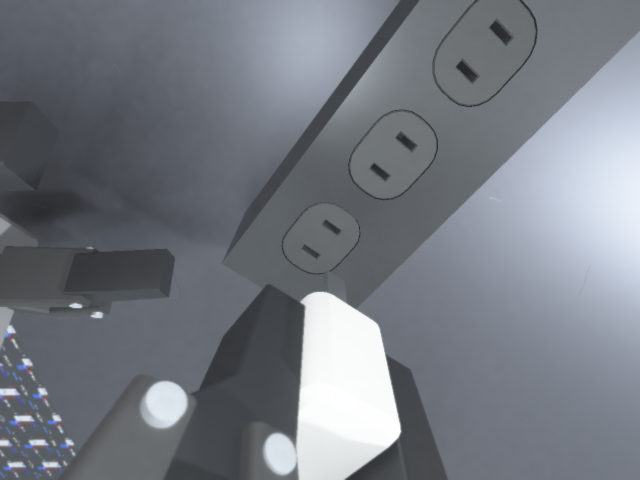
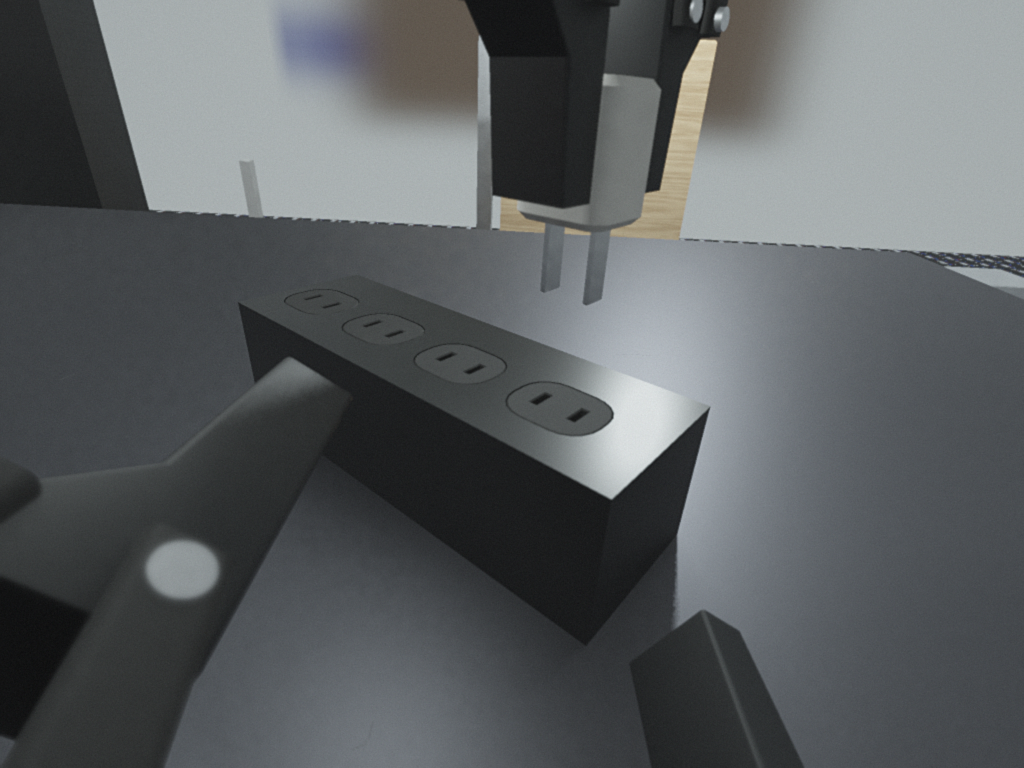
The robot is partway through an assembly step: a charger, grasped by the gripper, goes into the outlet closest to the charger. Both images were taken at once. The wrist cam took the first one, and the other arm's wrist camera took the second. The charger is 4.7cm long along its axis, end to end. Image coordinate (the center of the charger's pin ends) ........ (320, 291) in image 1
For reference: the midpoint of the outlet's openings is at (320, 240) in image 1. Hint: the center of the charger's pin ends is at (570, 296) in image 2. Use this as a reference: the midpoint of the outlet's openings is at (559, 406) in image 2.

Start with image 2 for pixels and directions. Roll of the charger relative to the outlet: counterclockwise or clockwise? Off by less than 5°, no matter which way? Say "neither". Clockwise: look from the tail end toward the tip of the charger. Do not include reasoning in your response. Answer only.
neither
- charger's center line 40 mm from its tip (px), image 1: (321, 412)
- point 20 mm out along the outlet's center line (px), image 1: (320, 269)
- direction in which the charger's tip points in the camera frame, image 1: [0.00, -0.46, 0.89]
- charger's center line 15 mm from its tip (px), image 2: (576, 234)
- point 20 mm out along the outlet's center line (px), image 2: (566, 340)
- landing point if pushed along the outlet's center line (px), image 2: (559, 406)
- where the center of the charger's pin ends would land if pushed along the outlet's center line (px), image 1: (320, 240)
